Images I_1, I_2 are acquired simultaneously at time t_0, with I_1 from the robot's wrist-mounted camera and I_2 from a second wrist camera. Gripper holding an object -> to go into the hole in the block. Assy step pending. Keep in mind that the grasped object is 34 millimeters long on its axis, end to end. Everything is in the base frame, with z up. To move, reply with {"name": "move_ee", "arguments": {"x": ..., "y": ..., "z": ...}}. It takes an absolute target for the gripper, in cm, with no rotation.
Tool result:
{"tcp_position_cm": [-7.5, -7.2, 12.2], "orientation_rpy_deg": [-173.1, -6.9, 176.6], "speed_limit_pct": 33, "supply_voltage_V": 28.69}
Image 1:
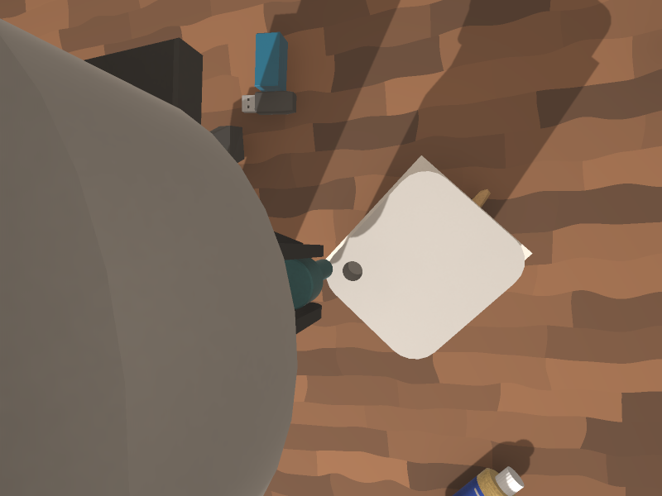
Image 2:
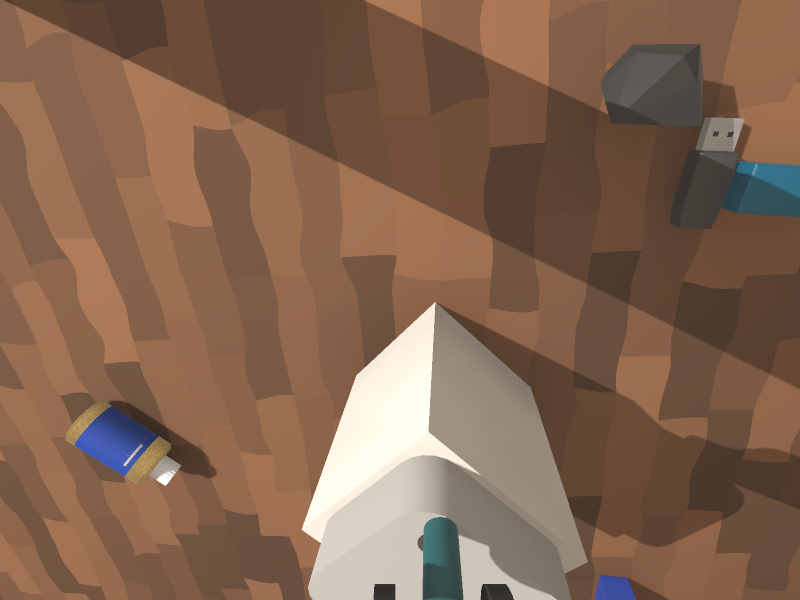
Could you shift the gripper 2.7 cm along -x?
{"name": "move_ee", "arguments": {"x": -10.2, "y": -7.2, "z": 12.2}}
